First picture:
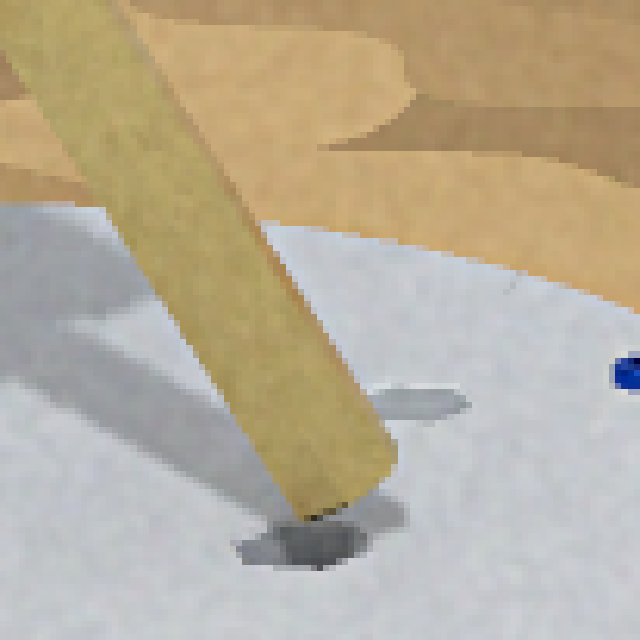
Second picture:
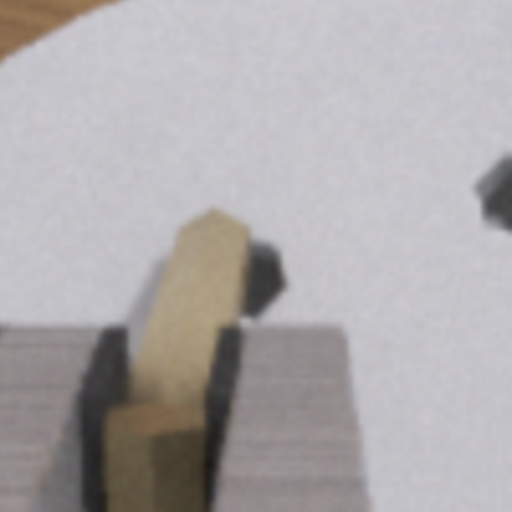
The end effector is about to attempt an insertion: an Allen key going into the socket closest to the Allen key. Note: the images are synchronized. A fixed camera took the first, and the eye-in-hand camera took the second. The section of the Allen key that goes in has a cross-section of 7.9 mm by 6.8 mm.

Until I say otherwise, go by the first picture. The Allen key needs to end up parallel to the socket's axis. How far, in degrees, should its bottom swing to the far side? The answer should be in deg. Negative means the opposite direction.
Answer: 7.0
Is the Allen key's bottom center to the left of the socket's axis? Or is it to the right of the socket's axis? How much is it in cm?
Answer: 0.3 cm right
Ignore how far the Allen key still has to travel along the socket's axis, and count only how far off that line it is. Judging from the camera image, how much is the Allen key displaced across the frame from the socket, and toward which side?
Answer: 3 mm toward the right
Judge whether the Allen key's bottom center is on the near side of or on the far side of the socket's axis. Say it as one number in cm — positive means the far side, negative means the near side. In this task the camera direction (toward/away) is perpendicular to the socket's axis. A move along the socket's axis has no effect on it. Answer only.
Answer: 0.1
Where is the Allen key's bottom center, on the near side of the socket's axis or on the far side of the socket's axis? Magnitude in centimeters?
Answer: 0.1 cm to the far side
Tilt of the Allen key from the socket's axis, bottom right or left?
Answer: right
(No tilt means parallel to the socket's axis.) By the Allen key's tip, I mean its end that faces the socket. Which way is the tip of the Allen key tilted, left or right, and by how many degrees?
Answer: Right, 30.8 degrees
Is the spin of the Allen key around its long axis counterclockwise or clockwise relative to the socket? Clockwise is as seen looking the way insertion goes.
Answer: clockwise
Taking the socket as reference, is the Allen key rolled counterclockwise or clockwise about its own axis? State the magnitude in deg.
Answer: 17.4° clockwise
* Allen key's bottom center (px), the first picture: (354, 490)
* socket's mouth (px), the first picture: (300, 543)
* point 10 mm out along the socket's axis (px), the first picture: (296, 385)
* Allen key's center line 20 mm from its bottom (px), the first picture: (178, 212)
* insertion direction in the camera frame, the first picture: [0.04, 0.97, 0.23]
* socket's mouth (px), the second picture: (244, 278)
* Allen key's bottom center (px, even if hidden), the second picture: (215, 245)
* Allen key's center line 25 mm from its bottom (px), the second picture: (198, 311)
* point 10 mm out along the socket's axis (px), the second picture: (219, 249)
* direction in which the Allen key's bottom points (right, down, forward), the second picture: [0.02, -0.29, 0.96]
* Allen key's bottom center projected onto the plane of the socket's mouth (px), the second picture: (222, 254)
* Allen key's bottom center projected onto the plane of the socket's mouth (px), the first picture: (355, 539)
